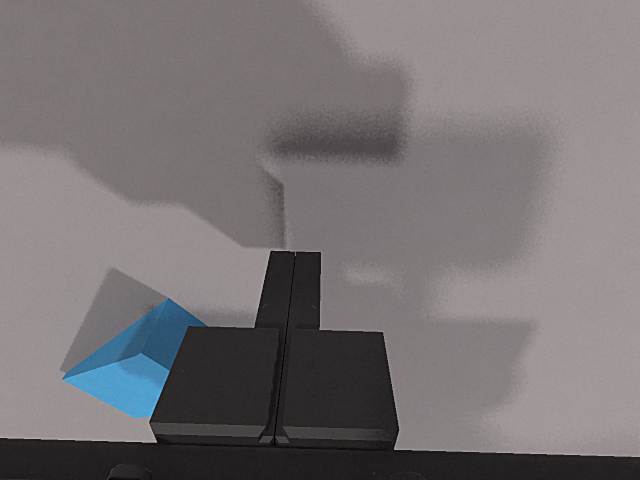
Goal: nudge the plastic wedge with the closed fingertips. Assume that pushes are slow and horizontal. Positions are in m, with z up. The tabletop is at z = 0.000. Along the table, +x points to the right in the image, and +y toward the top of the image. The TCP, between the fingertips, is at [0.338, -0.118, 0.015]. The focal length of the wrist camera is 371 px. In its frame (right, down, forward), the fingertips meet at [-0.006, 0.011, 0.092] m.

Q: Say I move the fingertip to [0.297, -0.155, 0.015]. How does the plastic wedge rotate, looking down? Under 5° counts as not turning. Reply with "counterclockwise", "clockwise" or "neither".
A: neither

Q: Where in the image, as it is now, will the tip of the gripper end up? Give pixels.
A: [167, 372]

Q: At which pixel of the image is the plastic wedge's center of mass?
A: [156, 371]

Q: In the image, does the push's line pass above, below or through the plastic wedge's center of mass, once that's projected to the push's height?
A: Through it
